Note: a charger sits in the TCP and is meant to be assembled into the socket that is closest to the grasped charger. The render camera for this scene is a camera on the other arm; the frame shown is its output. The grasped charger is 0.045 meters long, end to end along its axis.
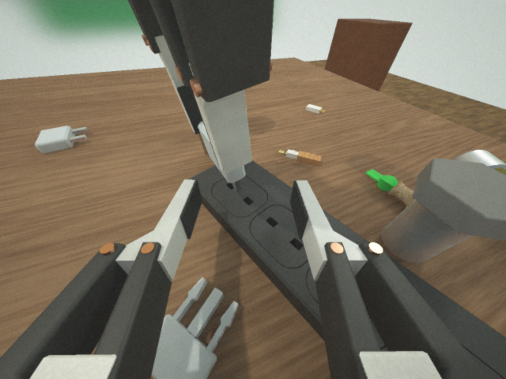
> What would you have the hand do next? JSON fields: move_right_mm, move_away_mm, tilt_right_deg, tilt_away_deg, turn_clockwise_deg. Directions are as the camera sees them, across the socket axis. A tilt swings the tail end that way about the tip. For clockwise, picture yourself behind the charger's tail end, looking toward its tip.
{"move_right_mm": 5.7, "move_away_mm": -7.8, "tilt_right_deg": 7, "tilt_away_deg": 4, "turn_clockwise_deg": -11}

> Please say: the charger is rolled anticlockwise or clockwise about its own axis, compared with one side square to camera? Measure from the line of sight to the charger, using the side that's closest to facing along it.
anticlockwise

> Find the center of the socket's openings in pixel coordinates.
[239, 192]

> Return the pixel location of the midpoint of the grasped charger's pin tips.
[231, 179]

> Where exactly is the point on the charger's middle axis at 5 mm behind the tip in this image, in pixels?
[229, 175]

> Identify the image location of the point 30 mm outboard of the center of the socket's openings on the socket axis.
[237, 163]

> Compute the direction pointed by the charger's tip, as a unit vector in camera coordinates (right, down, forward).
[0.10, 0.61, 0.79]

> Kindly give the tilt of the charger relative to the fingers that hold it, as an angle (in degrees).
0

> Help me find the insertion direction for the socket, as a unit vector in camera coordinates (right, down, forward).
[-0.02, 0.68, 0.73]

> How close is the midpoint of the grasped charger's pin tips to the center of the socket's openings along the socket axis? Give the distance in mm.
7.8 mm

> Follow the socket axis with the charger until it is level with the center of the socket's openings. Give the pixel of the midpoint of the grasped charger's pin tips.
[231, 186]
